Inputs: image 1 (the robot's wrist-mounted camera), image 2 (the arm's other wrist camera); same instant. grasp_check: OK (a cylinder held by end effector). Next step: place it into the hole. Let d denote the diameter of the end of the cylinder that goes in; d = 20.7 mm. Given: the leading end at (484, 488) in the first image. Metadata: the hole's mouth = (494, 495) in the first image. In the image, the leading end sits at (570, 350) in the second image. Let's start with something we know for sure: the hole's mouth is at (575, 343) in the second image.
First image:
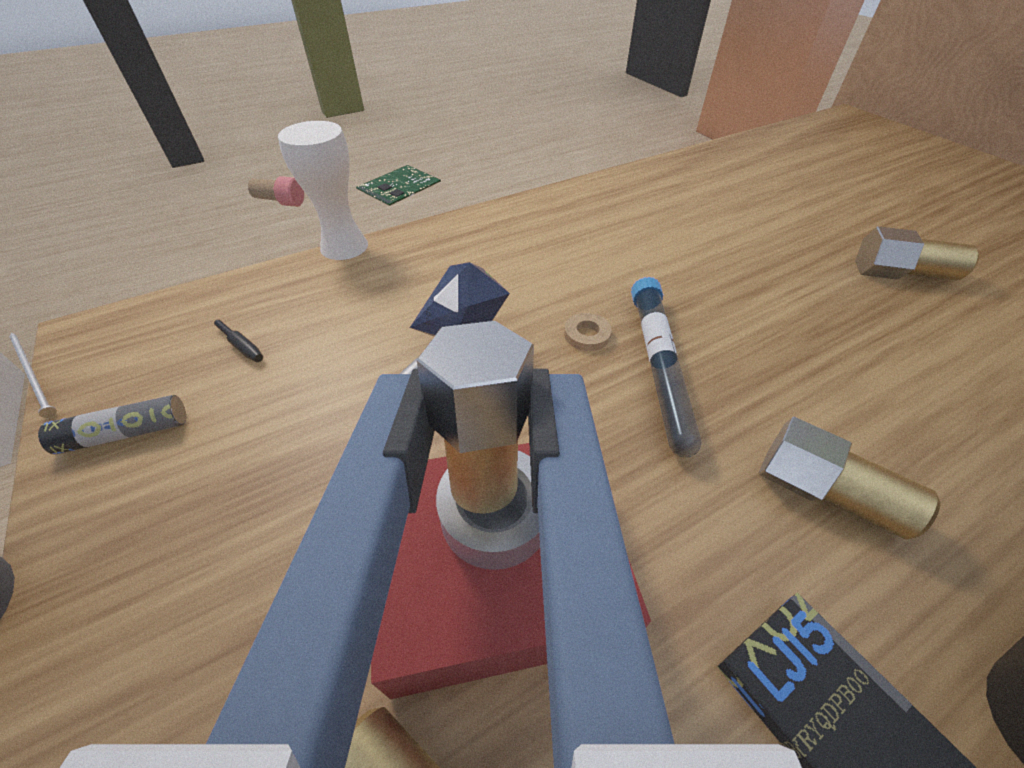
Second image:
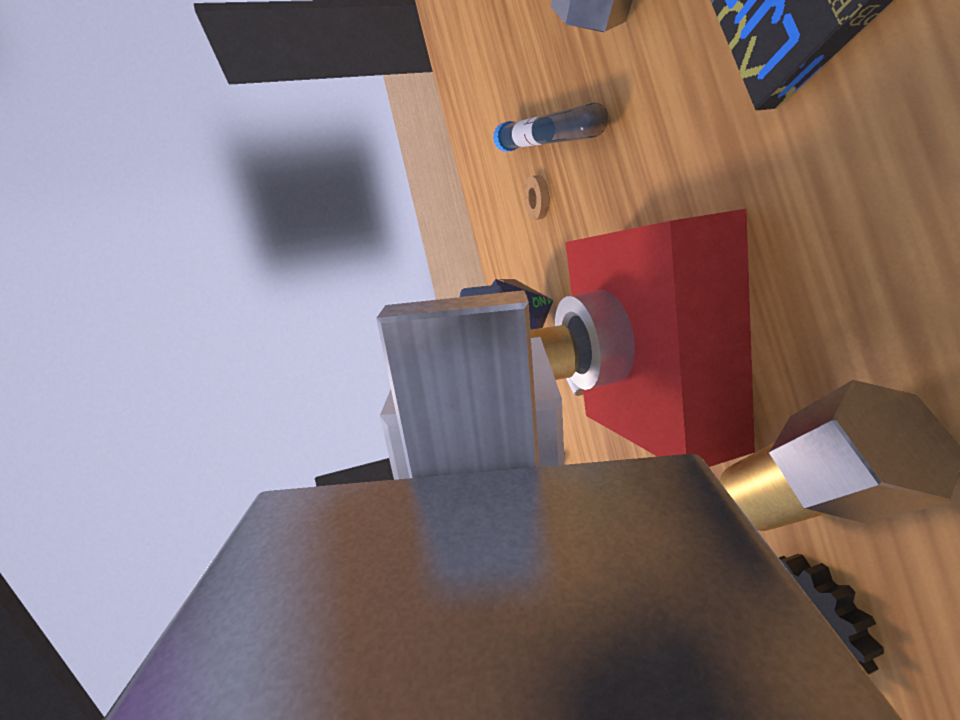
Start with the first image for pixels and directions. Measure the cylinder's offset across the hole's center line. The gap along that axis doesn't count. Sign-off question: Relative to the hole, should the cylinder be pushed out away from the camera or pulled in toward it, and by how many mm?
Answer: In toward the camera, 1.7 mm

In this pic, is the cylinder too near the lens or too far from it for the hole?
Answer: Too far

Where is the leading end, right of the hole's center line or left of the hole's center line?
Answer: left

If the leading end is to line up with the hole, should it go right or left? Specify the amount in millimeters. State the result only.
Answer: right, 3.1 mm

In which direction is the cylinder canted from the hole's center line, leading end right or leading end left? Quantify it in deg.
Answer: left, 1.0°

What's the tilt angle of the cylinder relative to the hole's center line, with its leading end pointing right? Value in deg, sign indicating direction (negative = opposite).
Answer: -1.0

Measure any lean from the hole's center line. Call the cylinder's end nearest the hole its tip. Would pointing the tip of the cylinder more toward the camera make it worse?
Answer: Yes

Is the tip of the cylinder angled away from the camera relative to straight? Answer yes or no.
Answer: no
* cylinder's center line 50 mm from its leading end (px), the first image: (477, 361)
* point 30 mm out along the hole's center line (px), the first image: (491, 439)
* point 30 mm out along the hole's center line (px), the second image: (502, 359)
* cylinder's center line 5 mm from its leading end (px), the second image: (558, 352)
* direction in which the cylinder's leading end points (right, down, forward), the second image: [0.98, -0.15, 0.10]
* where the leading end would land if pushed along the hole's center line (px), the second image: (574, 349)
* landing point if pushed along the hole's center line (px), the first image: (484, 491)

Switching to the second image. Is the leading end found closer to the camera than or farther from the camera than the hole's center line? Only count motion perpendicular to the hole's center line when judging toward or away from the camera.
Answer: farther

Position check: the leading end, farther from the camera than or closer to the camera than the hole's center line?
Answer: farther
